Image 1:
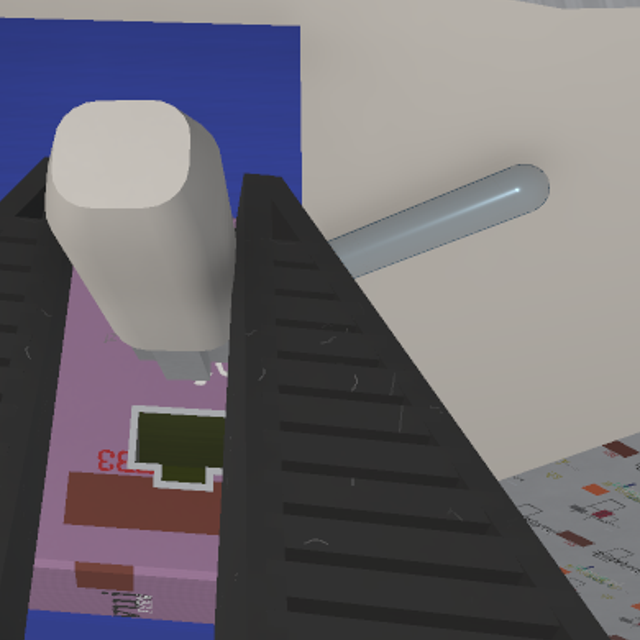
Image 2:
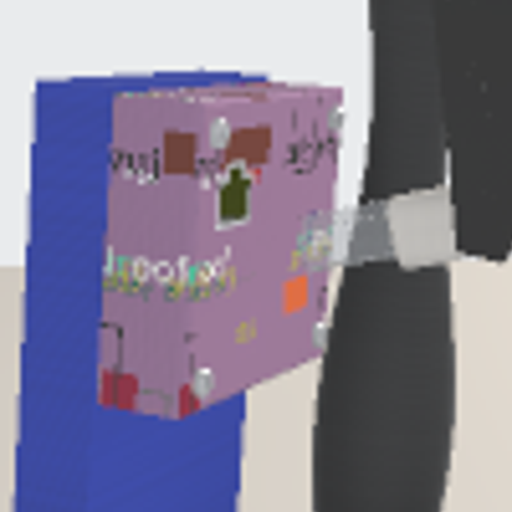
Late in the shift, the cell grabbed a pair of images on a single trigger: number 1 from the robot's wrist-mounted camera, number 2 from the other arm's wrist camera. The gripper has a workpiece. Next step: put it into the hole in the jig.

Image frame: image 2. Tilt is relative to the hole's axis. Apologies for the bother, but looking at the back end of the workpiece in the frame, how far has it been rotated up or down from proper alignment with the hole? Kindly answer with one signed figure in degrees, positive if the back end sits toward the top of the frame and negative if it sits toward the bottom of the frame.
+18°
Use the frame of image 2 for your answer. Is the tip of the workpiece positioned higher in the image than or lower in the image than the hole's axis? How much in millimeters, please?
Lower, 7 mm
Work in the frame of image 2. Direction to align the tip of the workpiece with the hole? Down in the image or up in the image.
Up
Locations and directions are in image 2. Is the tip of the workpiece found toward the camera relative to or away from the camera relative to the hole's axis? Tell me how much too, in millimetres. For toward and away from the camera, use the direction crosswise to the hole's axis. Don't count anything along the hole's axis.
Away, 1 mm
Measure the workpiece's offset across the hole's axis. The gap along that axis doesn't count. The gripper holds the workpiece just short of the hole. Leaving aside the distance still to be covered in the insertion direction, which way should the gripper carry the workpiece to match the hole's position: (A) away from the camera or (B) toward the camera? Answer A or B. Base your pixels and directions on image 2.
B
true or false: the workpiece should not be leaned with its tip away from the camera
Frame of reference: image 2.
false
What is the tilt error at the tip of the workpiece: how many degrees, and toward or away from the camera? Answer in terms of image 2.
4° toward the camera
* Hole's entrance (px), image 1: x=185, y=440
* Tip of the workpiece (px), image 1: x=190, y=334
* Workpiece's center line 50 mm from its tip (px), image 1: x=126, y=168
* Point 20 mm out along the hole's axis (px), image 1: x=190, y=357
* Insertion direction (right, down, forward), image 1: [0.06, 0.56, 0.83]
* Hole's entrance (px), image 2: x=234, y=200
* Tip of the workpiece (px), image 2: x=310, y=249
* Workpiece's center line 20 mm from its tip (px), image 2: x=430, y=226
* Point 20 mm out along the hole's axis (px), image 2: x=348, y=213
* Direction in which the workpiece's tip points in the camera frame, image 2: [-0.88, 0.19, 0.44]
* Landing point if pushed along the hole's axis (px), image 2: x=232, y=239
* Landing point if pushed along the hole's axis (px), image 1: x=187, y=392
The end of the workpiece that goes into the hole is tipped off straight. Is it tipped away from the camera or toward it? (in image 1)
away
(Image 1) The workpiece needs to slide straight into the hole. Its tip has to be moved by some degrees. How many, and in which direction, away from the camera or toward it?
17 degrees, toward the camera.
